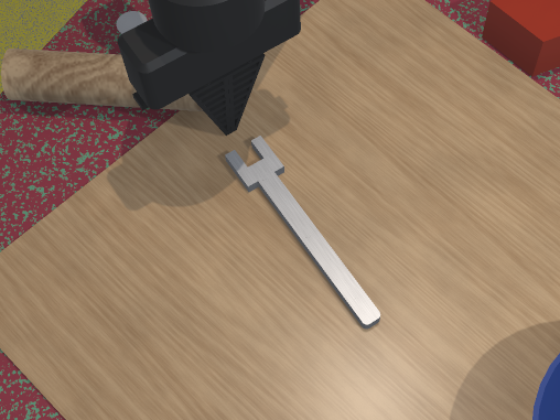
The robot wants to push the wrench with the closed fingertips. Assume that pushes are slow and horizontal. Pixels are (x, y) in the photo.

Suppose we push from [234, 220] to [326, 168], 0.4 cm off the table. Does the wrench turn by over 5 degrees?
Yes.
